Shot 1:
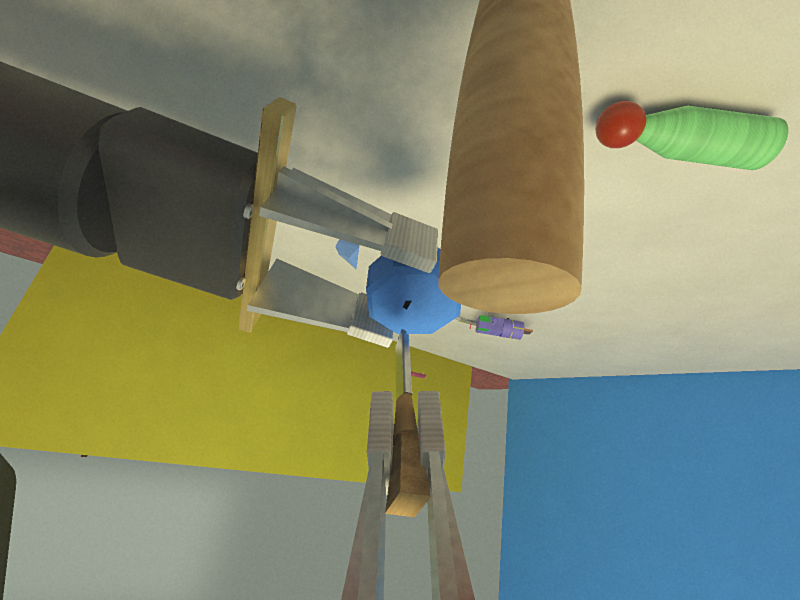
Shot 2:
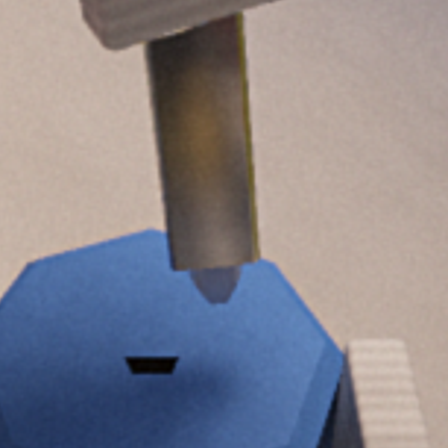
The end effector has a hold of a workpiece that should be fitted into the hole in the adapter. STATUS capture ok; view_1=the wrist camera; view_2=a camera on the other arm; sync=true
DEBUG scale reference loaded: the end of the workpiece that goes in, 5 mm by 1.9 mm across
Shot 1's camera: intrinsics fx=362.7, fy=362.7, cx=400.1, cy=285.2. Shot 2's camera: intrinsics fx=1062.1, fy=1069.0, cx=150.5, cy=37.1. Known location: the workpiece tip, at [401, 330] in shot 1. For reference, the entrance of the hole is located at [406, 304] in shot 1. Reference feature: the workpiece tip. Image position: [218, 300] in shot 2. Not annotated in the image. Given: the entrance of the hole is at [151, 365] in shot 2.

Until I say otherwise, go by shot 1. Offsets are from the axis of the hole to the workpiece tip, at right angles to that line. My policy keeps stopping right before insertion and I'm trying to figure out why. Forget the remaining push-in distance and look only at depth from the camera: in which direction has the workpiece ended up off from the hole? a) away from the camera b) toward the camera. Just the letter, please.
a
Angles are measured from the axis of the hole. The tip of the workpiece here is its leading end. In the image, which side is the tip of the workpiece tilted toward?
Left
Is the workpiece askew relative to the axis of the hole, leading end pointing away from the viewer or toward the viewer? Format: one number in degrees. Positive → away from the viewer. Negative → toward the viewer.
6
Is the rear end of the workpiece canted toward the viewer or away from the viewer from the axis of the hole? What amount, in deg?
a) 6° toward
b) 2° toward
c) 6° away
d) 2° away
a
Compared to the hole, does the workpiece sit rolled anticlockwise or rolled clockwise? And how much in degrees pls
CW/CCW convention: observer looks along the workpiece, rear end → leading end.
Anticlockwise, 2°
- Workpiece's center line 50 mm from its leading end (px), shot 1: [406, 459]
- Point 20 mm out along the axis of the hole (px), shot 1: [406, 345]
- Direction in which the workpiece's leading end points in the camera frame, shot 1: [-0.02, -0.59, 0.81]
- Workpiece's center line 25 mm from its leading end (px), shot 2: [196, 75]
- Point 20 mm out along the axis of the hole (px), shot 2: [151, 202]
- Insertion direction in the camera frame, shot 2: [0.00, 0.87, 0.49]
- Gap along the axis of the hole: 8.1 mm
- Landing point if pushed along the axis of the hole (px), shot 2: [216, 362]
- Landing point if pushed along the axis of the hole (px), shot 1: [401, 315]
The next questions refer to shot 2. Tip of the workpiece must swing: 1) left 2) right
1
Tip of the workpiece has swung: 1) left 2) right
2
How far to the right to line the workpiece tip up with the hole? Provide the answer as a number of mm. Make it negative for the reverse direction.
-6.3
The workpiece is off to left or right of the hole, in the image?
Right
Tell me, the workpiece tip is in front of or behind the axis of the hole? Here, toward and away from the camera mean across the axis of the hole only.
Behind
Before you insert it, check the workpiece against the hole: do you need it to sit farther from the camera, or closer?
Closer
